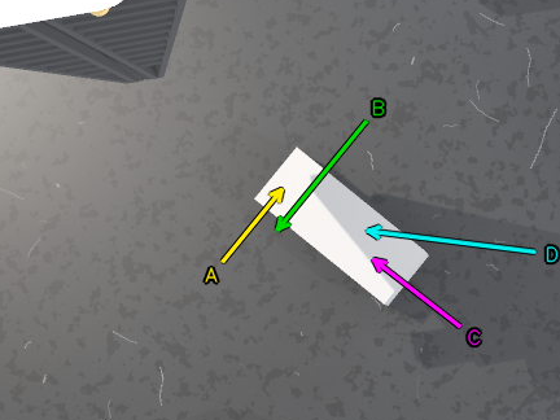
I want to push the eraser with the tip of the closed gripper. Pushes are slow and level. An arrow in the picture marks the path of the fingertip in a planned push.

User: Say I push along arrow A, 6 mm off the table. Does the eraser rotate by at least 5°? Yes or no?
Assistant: Yes
